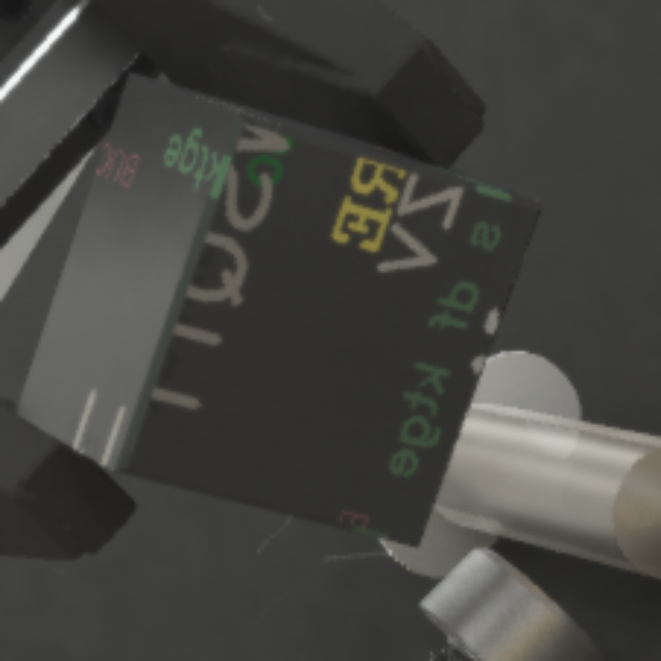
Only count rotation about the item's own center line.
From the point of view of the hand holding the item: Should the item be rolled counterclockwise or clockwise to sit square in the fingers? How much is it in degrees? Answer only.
27° counterclockwise

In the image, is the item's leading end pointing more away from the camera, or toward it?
Toward

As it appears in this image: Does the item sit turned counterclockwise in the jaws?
Yes
